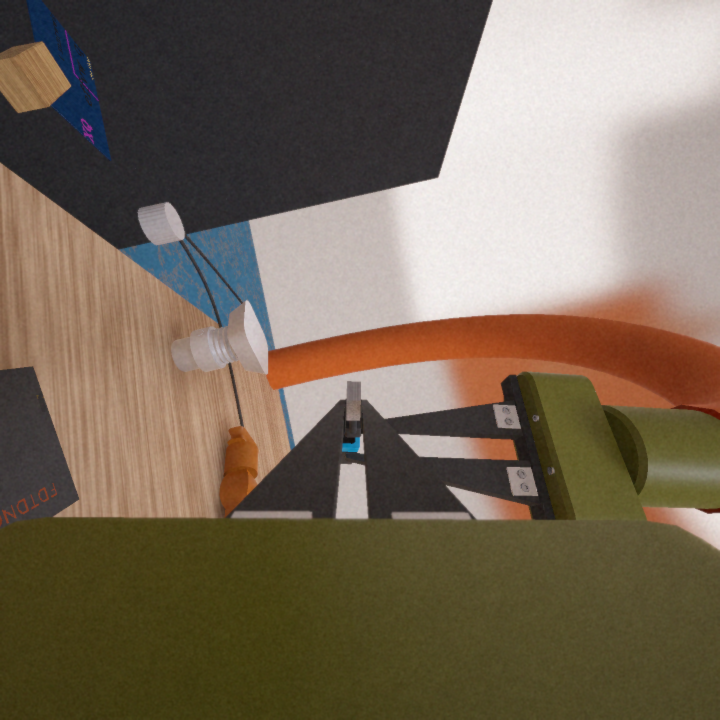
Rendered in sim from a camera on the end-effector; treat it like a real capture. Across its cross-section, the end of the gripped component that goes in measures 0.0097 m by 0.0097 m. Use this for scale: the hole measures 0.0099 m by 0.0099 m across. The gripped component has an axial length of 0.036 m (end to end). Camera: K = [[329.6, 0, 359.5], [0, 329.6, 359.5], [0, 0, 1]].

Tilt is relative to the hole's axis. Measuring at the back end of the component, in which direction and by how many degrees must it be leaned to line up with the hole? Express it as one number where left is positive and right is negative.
-10°

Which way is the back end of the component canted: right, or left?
It's canted left.

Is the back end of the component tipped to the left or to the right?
left

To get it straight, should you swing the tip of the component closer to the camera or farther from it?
farther

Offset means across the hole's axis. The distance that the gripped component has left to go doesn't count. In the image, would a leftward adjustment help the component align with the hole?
Yes
